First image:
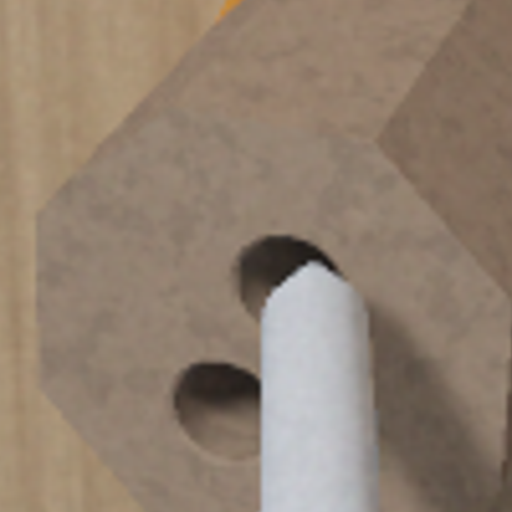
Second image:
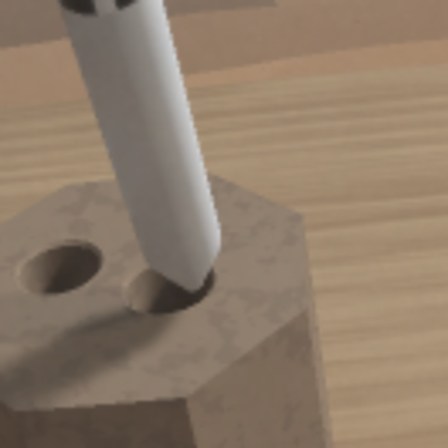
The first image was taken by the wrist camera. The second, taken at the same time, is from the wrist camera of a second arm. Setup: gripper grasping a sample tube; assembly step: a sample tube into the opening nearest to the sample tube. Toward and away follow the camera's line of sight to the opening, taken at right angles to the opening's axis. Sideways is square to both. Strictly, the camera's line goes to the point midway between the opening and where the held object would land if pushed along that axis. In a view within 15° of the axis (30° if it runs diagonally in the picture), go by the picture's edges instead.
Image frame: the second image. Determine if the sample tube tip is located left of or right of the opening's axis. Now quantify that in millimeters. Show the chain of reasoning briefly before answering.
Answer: Tip at (193, 283), opening at (168, 284)
Gap along the axis ≈ 1.9 mm
Pushed straight in, it lands at (195, 295)
Its miss has a component of 24.5 px right
Scale that way ≈ 8.23 px/mm
Offset = 24.5 / 8.23 = 3.0 mm
Answer: right, 3.0 mm
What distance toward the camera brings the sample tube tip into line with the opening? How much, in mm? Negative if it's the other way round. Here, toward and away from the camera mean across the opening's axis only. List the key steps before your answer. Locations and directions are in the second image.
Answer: The second image: tip at (193, 283), opening at (168, 284)
The first image: tip at (313, 274), opening at (288, 292)
Let g be the gap along the axis, d the offset away from the second image's camera, and s the offset to the right in the second image
s ≈ 3.0 mm
In the second image it looks -0.5 mm out along the axis: 0.81 g + 0.59 d - 0.01 s = -0.5
In the first image it looks 0.9 mm across the axis (right is positive): -0.79 d - 0.61 s = 0.9
Solving: g = 1.9 mm, d = -3.5 mm
Answer: -3.5
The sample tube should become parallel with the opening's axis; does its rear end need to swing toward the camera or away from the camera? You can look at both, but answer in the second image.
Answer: away
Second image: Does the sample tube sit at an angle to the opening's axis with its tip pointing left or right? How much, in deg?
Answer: right, 3°
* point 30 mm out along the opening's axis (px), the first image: (174, 462)
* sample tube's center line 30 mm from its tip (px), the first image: (319, 460)
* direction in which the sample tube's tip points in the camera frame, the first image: [0.05, -0.36, 0.93]
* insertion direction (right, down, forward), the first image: [0.36, -0.33, 0.87]
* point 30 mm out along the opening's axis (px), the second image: (122, 70)
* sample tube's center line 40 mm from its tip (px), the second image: (124, 51)
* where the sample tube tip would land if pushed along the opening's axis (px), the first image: (320, 264)
